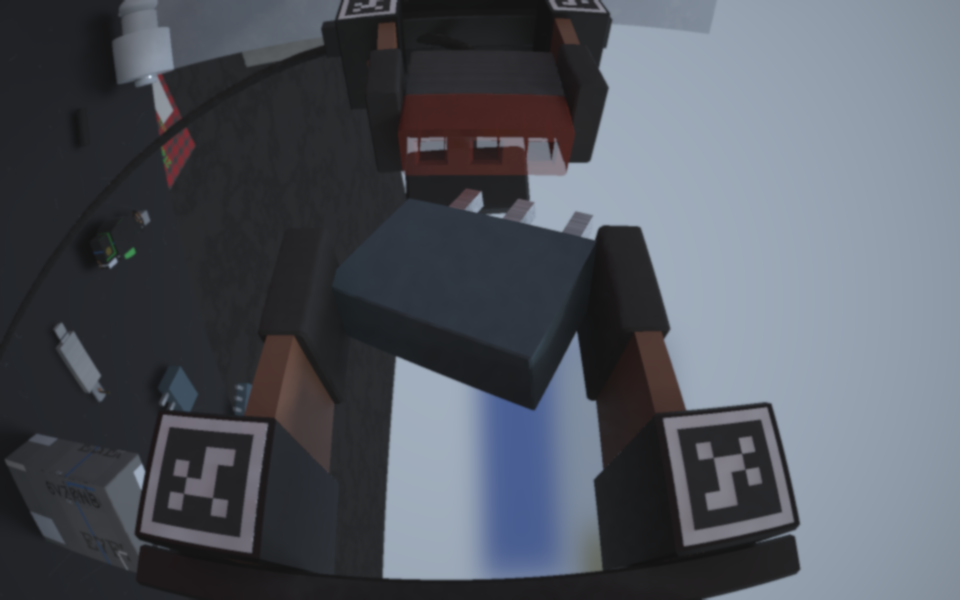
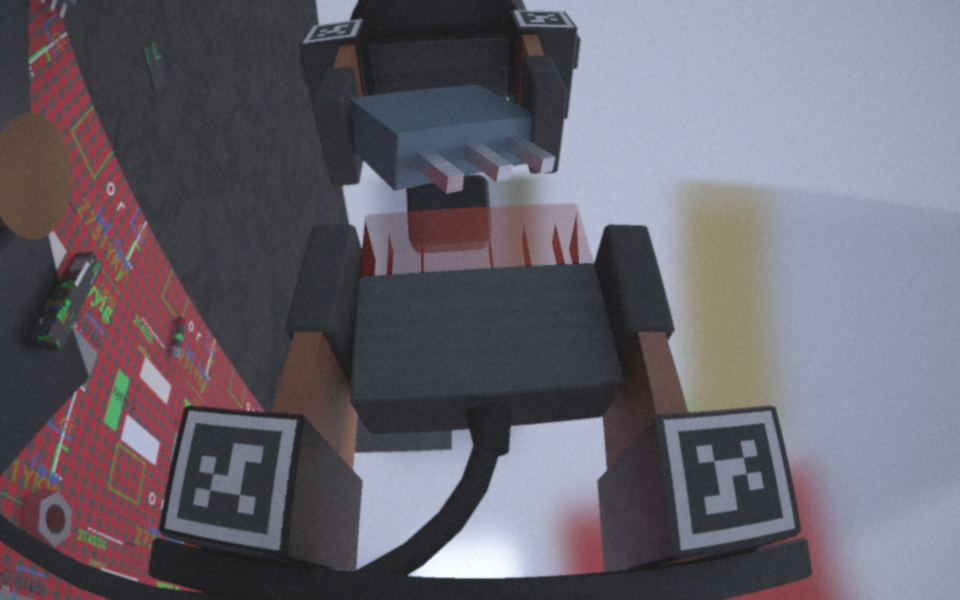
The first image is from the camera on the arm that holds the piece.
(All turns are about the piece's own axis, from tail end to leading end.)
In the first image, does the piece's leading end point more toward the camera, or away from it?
away

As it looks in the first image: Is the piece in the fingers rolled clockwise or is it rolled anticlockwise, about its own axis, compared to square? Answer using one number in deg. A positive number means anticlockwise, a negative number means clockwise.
9

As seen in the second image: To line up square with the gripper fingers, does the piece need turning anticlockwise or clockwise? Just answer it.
anticlockwise
